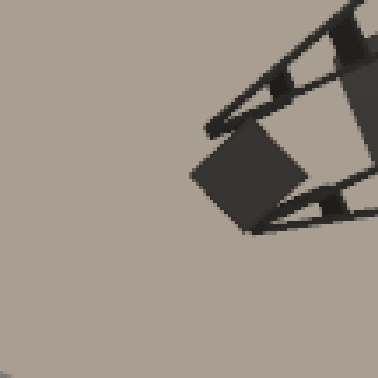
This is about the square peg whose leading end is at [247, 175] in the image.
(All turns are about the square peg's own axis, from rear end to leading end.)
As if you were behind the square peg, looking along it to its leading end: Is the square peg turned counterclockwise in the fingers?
no
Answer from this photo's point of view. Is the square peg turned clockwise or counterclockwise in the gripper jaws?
counterclockwise
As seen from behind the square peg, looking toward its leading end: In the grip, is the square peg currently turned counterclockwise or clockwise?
clockwise
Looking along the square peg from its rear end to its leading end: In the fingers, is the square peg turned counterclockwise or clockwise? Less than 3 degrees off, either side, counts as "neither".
clockwise
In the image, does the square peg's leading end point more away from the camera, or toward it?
toward
